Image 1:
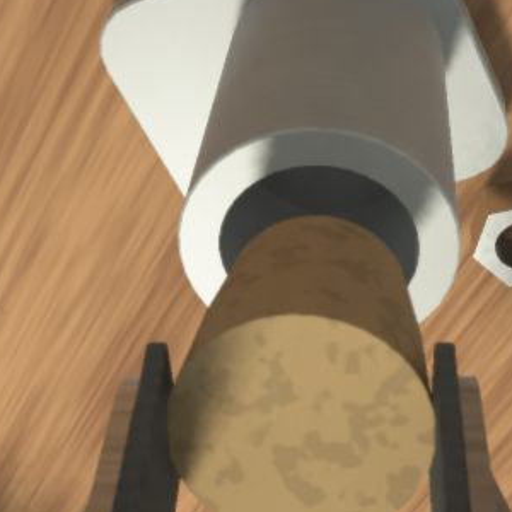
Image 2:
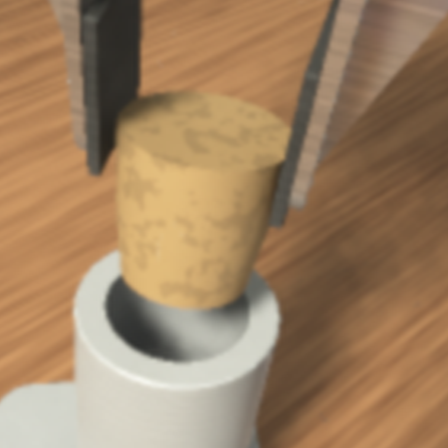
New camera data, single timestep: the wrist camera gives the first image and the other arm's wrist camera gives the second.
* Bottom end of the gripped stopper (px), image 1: (317, 296)
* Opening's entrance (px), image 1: (319, 249)
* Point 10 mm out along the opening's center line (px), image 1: (314, 296)
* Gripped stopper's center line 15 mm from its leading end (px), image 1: (309, 361)
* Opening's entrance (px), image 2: (177, 306)
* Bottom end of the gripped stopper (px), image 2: (184, 270)
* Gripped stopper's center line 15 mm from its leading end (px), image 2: (195, 199)
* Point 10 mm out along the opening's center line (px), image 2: (182, 269)
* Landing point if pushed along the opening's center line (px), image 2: (179, 307)
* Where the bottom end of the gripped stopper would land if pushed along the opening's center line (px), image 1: (322, 249)
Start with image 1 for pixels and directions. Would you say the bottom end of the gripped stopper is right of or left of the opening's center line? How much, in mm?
0.4 mm right
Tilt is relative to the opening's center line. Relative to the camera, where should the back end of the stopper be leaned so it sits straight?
Away from the camera
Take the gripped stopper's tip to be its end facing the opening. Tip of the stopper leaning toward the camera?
No
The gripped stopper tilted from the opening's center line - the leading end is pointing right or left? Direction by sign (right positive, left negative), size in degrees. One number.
+1
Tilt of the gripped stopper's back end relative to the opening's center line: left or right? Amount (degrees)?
1° left
